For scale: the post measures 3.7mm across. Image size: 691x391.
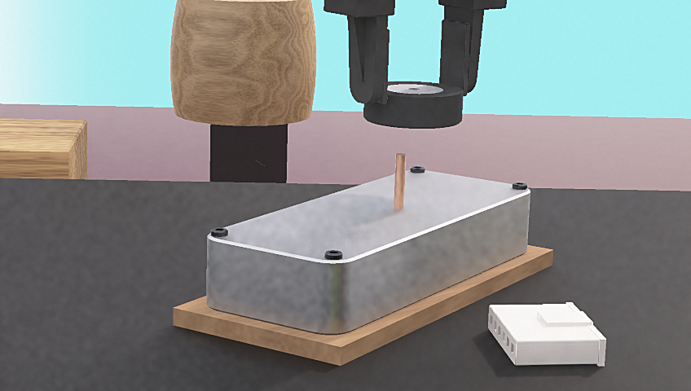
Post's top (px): (400, 154)
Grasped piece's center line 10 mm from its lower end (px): (413, 93)
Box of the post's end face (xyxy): [395, 153, 405, 155]
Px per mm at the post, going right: 2.8
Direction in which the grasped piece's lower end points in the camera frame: [-0.03, 0.97, 0.23]
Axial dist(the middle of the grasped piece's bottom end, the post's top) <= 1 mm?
No
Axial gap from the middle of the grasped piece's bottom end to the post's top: 0.7 cm
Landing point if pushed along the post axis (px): (411, 137)
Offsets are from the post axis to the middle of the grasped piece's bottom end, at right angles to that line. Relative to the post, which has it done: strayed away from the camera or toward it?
away
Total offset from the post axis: 3.4 cm
